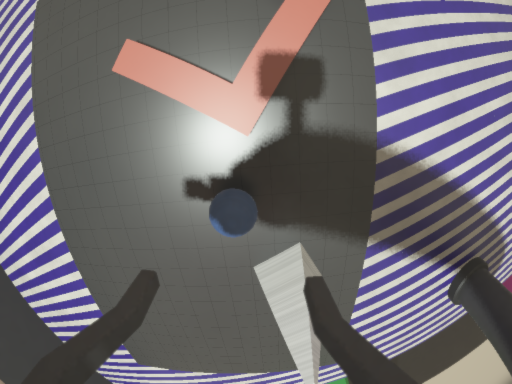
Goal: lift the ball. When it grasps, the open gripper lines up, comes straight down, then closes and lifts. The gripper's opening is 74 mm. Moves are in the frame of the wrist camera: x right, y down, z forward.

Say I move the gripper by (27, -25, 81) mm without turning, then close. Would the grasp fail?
Yes

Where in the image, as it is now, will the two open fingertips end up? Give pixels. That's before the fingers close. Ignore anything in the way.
(227, 216) and (317, 217)

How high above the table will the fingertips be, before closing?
25 mm

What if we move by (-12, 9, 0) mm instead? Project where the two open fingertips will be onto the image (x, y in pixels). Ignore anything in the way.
(140, 291) and (280, 301)

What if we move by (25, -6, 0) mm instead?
(205, 272) and (352, 270)

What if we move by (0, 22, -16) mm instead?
(151, 330) and (307, 338)
